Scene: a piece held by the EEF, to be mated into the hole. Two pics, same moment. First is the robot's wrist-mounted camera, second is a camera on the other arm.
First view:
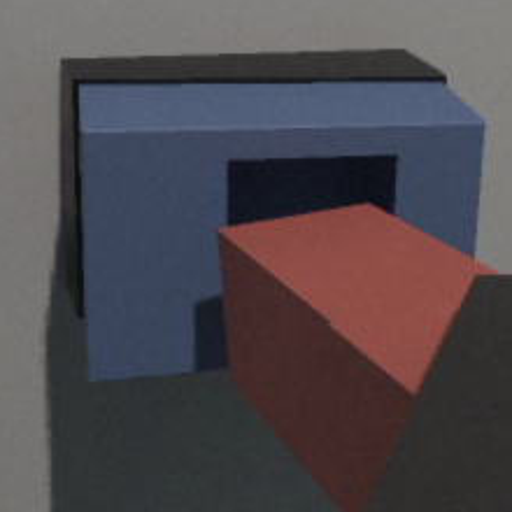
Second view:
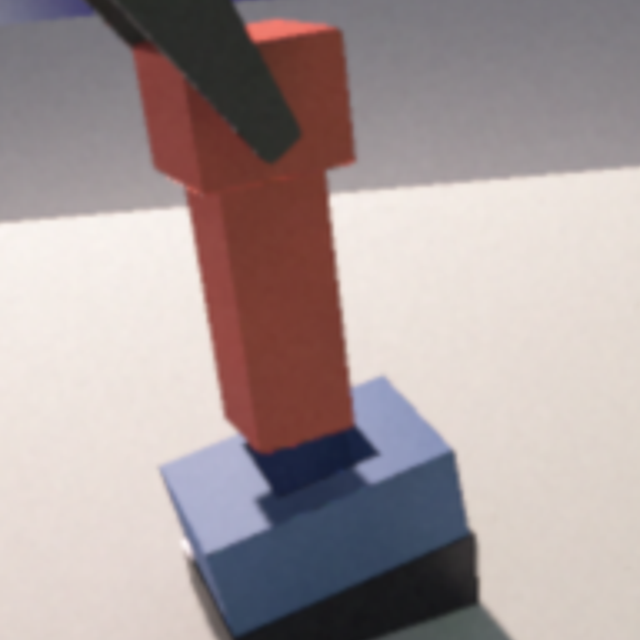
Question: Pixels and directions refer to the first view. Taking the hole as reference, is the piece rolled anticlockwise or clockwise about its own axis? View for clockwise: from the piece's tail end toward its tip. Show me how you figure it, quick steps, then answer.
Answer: Across its tip, its midline runs from (228, 303) to (364, 275)
Matched to the hole, that would run from (228, 298) to (365, 280)
So it's rolled about 4° anticlockwise
So: Anticlockwise
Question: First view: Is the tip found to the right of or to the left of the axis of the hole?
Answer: Left
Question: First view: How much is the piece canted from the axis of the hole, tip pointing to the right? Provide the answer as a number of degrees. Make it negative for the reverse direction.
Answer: -11
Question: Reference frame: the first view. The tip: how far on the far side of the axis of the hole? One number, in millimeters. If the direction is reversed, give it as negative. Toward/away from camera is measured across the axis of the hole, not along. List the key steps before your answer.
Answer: The first view: tip at (298, 289), hole at (312, 236)
The second view: tip at (288, 425), hole at (309, 449)
Let g be the gap along the axis, d the offset away from the first view's camera, and s the offset to the right in the first view
s ≈ -6.2 mm
In the first view it looks 7.4 mm out along the axis: 0.42 g + 0.91 d + 0.03 s = 7.4
In the second view it looks 7.8 mm out along the axis: 0.82 g - 0.45 d + 0.34 s = 7.8
Solving: g = 13.3 mm, d = 2.2 mm
So: 2.2
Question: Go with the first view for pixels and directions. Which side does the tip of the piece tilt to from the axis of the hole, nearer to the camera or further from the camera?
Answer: Further
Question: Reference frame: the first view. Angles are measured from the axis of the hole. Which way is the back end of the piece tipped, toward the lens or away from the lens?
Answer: Toward the lens
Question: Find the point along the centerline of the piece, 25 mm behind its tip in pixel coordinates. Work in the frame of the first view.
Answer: (350, 330)
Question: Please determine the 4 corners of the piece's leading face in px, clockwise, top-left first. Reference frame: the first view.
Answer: (222, 233), (360, 209), (369, 340), (234, 371)
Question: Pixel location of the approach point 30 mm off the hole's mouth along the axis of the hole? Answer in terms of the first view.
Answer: (345, 302)
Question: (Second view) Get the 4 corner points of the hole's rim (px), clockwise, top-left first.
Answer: (240, 443), (339, 403), (381, 454), (276, 499)
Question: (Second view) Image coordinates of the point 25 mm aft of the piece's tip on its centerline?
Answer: (276, 339)
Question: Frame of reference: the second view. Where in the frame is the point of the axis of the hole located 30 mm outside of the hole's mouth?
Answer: (284, 361)
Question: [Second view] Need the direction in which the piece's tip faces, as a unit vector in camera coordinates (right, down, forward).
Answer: [0.12, 0.87, 0.47]
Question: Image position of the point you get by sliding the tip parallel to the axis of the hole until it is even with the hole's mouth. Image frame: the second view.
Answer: (299, 463)
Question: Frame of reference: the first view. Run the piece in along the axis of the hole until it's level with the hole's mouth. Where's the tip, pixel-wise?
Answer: (286, 260)
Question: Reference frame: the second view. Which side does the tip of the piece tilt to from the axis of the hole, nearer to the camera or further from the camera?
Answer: Nearer
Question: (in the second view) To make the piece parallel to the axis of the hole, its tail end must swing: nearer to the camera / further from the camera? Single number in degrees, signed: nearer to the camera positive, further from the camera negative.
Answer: 9
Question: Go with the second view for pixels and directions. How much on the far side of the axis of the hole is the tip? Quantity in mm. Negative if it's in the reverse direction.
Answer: -5.5
